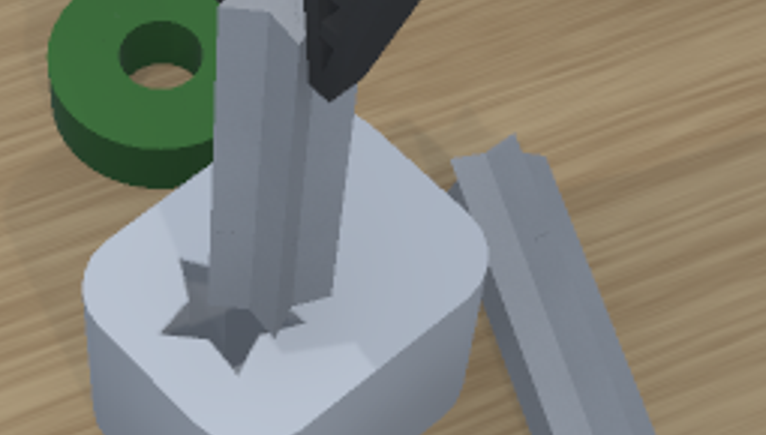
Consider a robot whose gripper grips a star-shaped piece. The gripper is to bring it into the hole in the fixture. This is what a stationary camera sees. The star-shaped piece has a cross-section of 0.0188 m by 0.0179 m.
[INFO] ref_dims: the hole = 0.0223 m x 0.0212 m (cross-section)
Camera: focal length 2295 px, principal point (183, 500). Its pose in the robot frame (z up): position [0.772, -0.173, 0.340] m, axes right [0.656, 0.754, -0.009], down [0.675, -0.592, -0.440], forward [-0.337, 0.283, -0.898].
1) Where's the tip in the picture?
(267, 283)

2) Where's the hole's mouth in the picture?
(230, 307)

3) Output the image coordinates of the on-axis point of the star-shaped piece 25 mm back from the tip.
(275, 187)

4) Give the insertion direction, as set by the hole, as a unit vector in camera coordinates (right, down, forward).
[0.01, 0.44, 0.90]

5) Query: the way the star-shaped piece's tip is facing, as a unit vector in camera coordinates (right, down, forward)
[-0.01, 0.46, 0.89]

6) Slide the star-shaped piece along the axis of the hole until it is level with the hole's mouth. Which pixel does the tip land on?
(266, 298)

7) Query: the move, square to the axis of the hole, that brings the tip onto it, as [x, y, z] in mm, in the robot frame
[-2.6, -5.2, 0.0]

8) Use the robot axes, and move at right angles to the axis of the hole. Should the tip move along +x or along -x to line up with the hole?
-x

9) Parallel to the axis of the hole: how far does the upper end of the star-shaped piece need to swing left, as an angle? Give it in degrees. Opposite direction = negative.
1

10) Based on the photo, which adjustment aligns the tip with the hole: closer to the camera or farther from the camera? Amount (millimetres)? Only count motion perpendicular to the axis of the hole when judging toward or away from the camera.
1.7 mm closer

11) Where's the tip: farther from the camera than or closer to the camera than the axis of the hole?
Farther

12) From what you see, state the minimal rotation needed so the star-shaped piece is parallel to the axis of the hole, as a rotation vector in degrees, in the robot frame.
[2, 0, 0]

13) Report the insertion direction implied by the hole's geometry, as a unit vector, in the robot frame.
[0.00, 0.00, -1.00]
